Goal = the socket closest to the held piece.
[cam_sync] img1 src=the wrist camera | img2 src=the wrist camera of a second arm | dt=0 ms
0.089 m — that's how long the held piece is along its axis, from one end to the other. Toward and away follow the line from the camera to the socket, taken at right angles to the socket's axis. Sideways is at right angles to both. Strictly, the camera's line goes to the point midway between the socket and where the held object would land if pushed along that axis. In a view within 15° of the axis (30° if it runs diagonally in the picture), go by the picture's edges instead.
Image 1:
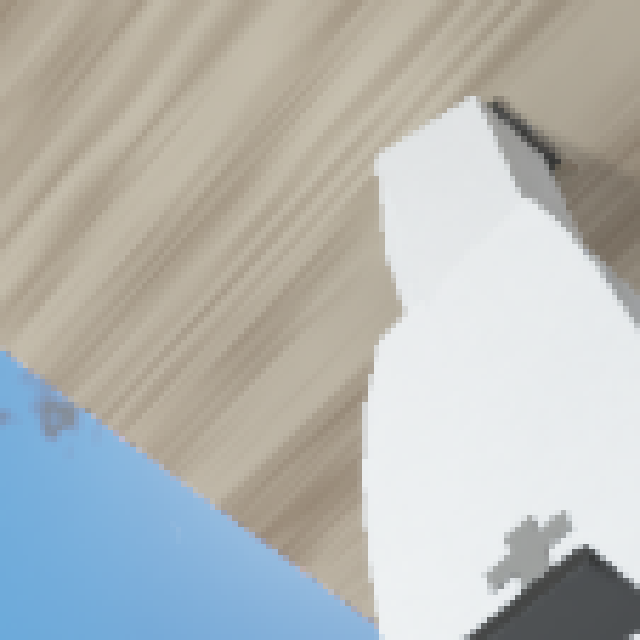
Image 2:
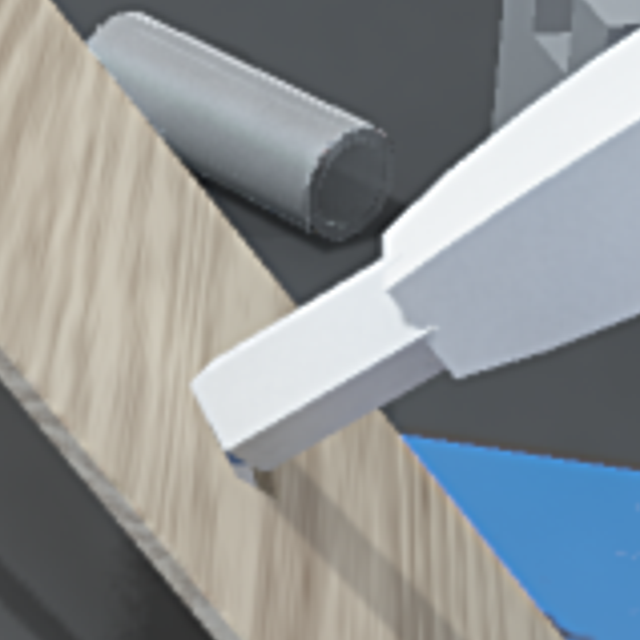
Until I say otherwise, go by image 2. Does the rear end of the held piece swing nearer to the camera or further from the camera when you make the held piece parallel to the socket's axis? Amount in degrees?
0 degrees

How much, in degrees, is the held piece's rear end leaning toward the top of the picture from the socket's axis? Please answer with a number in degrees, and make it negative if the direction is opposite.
0

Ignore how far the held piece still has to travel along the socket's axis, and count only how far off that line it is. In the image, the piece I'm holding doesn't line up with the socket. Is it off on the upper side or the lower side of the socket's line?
upper

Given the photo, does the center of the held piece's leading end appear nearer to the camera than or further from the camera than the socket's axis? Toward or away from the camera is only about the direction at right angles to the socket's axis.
Nearer
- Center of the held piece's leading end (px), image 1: [450, 179]
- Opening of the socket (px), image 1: [473, 197]
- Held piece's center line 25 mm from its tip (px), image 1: [522, 358]
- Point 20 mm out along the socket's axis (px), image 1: [531, 339]
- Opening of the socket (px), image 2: [240, 438]
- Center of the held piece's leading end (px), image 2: [227, 418]
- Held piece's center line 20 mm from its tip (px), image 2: [418, 305]
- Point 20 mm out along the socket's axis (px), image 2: [433, 327]
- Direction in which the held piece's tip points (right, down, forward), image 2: [-0.74, 0.54, 0.40]
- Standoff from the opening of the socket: 0.2 mm
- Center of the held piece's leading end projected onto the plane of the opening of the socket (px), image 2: [225, 419]
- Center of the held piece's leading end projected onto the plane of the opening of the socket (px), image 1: [450, 178]
